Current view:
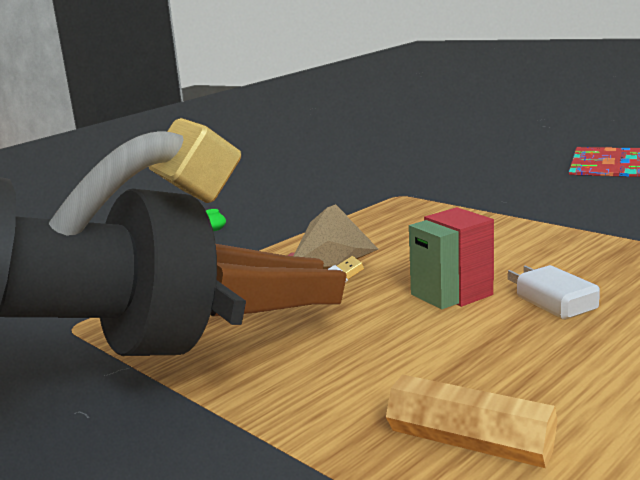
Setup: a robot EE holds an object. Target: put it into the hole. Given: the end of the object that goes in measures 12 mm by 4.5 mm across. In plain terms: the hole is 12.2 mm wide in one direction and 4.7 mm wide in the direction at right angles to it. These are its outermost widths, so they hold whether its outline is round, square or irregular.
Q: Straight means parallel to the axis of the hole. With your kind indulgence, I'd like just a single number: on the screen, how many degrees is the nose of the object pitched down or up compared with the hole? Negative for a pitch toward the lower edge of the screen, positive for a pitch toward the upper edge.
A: +15°
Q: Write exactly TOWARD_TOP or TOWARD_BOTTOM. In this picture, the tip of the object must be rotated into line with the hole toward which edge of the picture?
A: TOWARD_BOTTOM
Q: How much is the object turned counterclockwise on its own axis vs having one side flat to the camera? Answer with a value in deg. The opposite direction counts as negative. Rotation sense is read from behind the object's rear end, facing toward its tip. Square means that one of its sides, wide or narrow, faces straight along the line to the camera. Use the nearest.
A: -32
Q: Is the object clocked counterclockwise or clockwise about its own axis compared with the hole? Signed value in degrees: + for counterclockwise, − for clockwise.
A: 0
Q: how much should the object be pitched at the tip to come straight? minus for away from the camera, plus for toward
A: -16°
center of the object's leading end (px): (358, 262)
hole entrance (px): (421, 242)
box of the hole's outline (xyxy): [414, 236, 428, 249]
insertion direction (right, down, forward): [0.84, -0.24, 0.48]
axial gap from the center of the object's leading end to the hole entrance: 0.046 m
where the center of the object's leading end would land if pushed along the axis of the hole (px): (421, 242)
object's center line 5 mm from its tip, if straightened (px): (351, 264)
